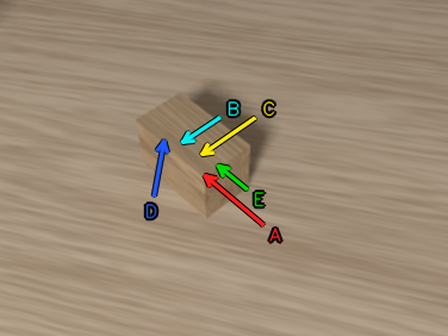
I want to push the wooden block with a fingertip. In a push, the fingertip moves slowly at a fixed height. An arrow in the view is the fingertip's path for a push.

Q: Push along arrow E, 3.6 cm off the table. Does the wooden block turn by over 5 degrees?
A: No.

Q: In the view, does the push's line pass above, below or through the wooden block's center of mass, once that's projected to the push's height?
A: Through it

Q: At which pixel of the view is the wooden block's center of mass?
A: (192, 154)

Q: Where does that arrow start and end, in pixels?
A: From (246, 188) to (218, 166)
